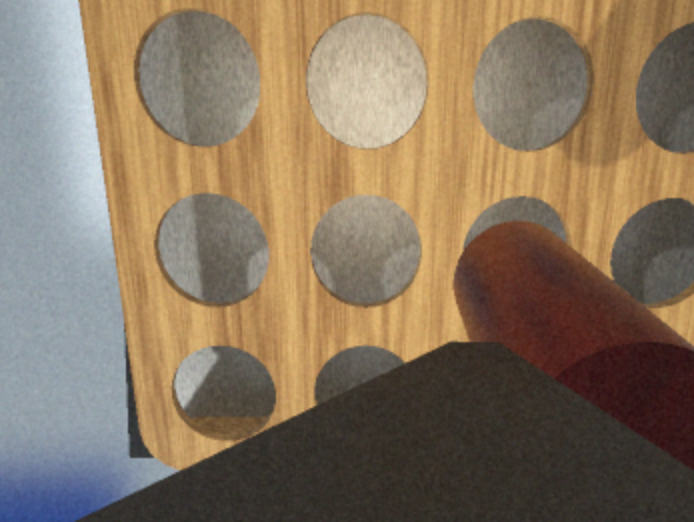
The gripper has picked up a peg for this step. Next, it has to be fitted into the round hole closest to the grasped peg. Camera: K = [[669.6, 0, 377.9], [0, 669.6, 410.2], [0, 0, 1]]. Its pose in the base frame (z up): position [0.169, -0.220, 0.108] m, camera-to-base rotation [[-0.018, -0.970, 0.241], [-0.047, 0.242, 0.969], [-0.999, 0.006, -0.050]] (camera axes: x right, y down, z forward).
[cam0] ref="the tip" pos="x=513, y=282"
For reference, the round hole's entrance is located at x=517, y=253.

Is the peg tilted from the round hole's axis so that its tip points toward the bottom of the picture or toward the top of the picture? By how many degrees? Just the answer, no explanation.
1 deg up
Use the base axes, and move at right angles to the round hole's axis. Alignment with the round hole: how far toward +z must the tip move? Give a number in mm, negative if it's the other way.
-8
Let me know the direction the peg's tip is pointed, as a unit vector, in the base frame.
[0.63, 0.77, -0.06]
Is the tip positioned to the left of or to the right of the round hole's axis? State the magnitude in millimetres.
8 mm left
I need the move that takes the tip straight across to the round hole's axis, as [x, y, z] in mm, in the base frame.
[-0.1, 0.1, -7.9]
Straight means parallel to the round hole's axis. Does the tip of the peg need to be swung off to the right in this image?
No.
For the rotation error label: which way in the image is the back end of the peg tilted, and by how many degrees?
Left, 3°
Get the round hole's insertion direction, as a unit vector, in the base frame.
[0.61, 0.79, 0.00]
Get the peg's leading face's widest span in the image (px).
124
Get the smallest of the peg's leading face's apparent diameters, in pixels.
114
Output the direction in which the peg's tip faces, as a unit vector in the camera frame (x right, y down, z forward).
[0.01, -0.42, 0.91]
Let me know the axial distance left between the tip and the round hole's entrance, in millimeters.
30
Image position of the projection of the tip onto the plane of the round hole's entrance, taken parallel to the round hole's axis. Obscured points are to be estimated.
x=483, y=253
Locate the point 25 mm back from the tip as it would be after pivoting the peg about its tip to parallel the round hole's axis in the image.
x=549, y=317
